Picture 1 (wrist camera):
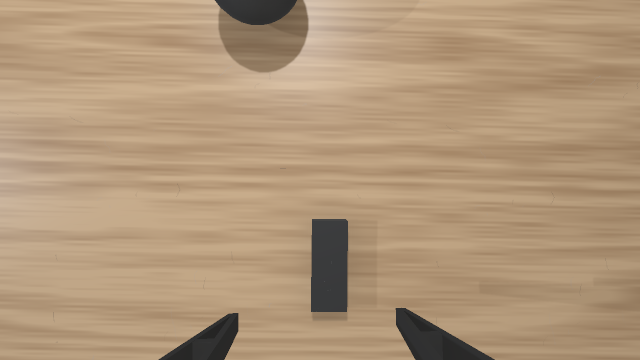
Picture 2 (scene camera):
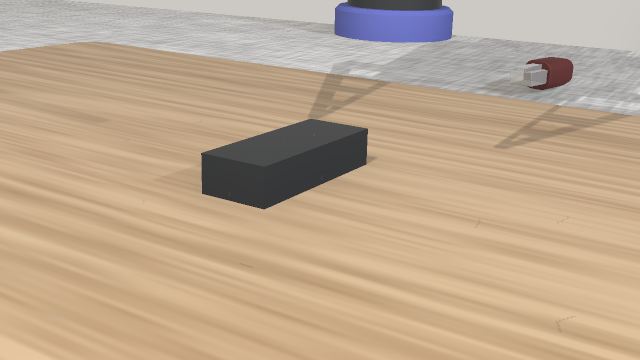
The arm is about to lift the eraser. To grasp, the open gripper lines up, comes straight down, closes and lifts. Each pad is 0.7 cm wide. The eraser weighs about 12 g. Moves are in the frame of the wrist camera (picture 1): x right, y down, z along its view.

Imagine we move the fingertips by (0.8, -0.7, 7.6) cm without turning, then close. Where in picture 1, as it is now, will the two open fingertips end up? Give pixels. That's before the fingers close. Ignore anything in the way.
(281, 259) and (381, 256)

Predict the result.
It's held firmly, and lifts cleanly.

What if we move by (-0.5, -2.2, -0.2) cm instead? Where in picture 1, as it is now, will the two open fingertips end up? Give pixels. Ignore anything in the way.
(225, 269) and (385, 264)

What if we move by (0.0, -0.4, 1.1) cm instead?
(244, 300) and (390, 296)

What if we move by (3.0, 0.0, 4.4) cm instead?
(315, 286) and (433, 282)

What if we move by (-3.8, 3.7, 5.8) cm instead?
(198, 342) and (308, 338)

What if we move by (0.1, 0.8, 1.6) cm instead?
(250, 323) and (390, 318)
